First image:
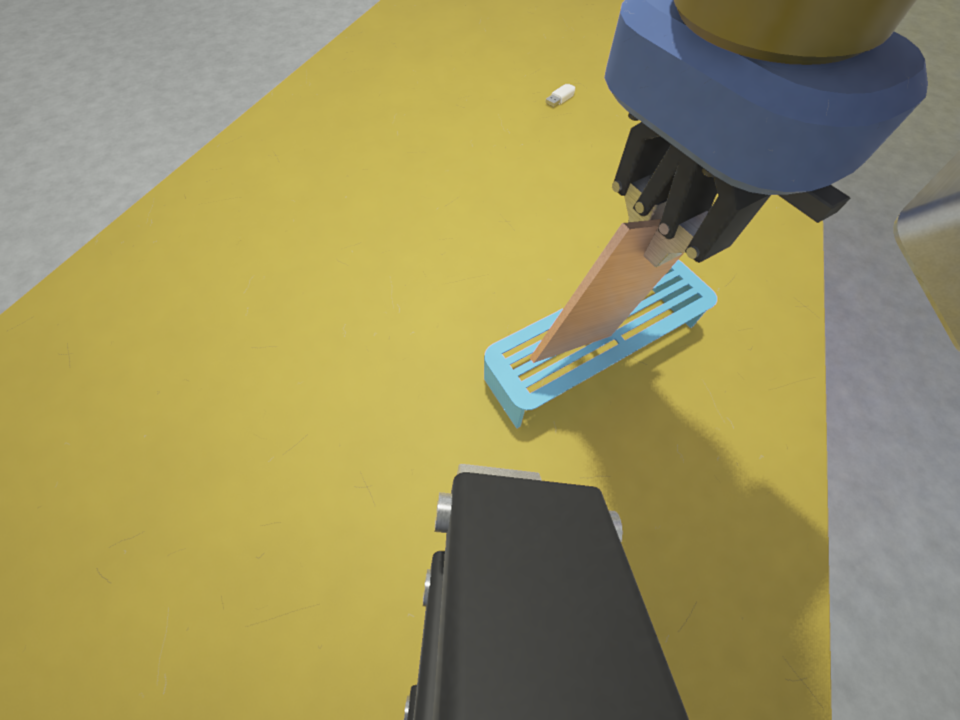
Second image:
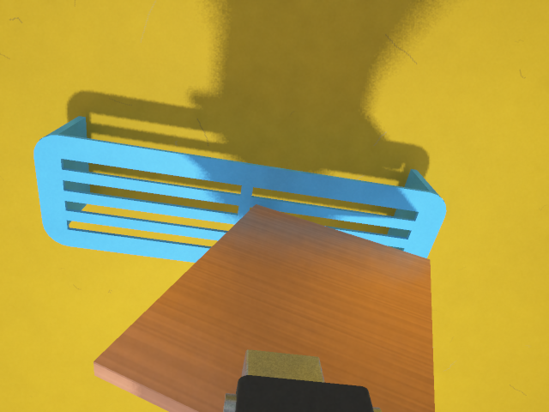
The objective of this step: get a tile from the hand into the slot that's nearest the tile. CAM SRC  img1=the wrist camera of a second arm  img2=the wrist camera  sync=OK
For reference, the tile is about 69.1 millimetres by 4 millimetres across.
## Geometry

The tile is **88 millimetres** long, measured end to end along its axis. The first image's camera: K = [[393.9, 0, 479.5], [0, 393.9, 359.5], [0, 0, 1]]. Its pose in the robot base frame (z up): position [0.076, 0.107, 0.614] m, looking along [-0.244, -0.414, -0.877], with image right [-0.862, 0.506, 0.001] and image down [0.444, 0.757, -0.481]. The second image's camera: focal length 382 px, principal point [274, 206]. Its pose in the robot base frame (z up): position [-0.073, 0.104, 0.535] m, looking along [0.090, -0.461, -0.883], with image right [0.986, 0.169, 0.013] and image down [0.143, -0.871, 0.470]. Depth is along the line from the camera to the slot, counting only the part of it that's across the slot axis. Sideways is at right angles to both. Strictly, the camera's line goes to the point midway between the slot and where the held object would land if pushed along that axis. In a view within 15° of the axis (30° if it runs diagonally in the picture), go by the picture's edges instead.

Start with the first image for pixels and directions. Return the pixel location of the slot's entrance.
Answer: [565, 353]

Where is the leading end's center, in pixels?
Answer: [573, 346]

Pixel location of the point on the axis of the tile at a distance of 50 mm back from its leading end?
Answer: [621, 285]

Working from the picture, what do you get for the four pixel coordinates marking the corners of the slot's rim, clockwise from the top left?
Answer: [517, 375], [605, 327], [610, 332], [521, 381]

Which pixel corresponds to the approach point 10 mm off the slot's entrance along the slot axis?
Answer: [568, 345]

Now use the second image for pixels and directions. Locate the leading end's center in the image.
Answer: [337, 234]

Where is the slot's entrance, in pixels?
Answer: [331, 223]

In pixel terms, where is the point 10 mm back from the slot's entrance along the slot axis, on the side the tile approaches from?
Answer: [334, 236]

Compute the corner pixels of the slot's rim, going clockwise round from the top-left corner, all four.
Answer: [249, 207], [411, 230], [408, 239], [248, 216]

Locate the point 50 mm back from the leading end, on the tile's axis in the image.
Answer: [301, 314]

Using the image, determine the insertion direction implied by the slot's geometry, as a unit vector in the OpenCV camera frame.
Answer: [-0.01, -0.47, 0.88]

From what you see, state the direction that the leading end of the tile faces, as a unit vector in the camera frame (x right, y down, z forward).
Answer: [0.34, -0.37, 0.86]

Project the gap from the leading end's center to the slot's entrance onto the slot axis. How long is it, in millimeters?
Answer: 13 mm

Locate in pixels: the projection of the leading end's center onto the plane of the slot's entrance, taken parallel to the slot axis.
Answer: [332, 217]

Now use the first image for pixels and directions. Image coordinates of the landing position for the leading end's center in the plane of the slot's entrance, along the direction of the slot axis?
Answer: [568, 357]

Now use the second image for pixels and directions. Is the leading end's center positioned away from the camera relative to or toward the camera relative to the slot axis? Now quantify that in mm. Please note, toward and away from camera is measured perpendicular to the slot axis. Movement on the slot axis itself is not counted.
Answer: Toward, 3 mm

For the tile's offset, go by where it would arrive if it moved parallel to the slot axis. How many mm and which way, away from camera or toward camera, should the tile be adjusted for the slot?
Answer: 3 mm away from the camera.

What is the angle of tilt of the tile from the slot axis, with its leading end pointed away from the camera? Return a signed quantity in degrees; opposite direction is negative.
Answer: 10.9

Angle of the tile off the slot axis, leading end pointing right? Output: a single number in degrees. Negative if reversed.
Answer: 18.0

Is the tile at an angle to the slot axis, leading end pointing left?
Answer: No
